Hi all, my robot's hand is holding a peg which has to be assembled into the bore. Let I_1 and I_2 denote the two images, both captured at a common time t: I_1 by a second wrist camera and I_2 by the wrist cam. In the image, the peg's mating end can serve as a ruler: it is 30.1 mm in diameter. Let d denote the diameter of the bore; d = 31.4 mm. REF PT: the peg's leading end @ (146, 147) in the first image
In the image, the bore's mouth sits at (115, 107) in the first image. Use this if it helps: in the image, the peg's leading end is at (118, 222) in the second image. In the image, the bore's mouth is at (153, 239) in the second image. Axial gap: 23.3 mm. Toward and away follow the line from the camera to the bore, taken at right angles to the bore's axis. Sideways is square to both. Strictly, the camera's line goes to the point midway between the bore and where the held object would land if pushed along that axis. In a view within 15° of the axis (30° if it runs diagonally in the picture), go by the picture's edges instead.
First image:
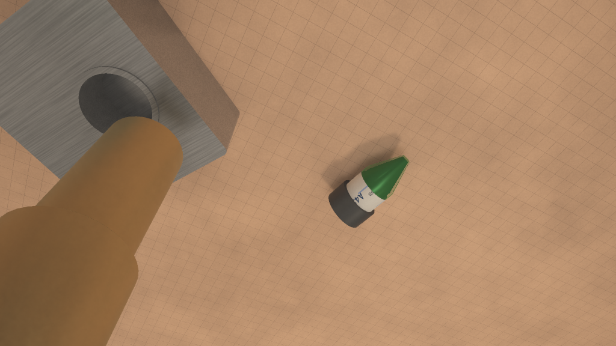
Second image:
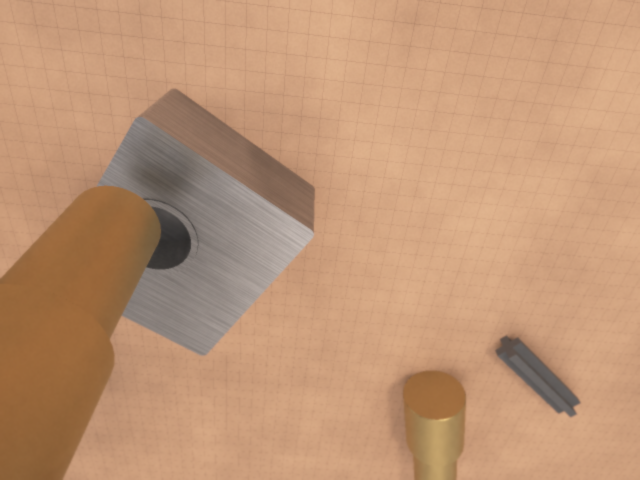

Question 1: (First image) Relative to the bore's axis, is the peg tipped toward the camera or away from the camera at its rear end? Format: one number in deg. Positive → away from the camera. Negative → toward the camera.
2
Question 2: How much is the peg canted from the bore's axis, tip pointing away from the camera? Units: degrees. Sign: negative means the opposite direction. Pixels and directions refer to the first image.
-2
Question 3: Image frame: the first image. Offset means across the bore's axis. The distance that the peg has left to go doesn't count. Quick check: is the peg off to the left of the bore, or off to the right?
It's off to the right.
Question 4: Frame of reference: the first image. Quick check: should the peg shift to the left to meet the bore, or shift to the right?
It should shift to the left.
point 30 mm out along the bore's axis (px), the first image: (82, 139)
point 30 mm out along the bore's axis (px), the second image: (127, 282)
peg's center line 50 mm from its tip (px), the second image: (50, 319)
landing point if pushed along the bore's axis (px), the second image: (141, 193)
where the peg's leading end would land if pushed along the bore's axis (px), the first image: (164, 122)
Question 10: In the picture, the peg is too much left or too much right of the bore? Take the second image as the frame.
Too much left
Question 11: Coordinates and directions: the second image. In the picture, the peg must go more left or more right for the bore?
More right
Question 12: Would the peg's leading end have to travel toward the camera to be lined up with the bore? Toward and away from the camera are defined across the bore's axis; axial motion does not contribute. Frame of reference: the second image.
no
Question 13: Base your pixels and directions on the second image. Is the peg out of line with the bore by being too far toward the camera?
Yes
